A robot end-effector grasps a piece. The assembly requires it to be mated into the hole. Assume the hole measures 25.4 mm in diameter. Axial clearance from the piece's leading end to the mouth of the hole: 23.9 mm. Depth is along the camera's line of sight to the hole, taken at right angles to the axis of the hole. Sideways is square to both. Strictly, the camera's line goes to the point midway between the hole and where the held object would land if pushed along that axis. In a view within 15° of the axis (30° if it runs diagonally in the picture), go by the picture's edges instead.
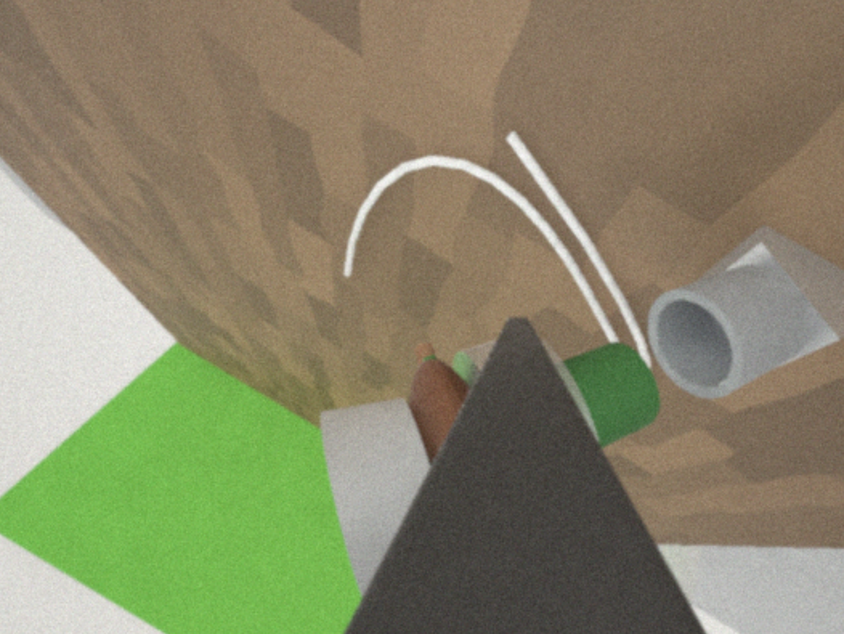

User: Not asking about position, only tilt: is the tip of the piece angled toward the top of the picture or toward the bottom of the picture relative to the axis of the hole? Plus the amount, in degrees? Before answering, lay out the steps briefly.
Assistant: Tip at (630, 382)
50 mm back along its center line: (446, 461)
If it were straight, that would be at (449, 466)
The difference has a component of 5.6 px toward the top of the picture
At about 5.03 px/mm, that's 5.6 / 5.03 = 1.1 mm
Its back end leans asin(1.1 / 50) = 1° that way, so its tip points toward the bottom of the picture
=> 1° down

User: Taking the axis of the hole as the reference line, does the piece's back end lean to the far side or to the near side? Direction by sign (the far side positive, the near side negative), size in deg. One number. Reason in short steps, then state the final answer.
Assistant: If it were straight, the piece would be seen about 55° from end-on
It's seen about 58° from end-on
Its back end leans 58 - 55 = 3° to the far side, so its tip points to the near side
=> 3

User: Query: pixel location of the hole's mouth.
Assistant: (690, 344)

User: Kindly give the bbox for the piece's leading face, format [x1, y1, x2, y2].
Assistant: [604, 342, 659, 422]

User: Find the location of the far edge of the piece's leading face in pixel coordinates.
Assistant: (611, 390)

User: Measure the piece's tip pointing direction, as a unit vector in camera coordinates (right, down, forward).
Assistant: [0.89, -0.25, 0.39]

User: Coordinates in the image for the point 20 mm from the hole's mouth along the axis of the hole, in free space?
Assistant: (638, 367)

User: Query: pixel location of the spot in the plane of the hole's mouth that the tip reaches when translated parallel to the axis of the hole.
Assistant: (693, 352)
